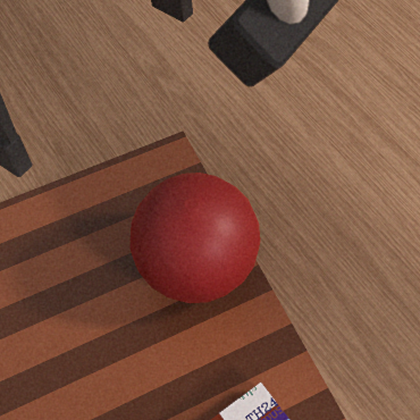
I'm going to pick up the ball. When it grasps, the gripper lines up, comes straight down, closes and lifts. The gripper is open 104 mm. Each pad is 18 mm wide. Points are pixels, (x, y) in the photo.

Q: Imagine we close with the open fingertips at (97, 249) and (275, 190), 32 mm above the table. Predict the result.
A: It's held firmly, and lifts cleanly.
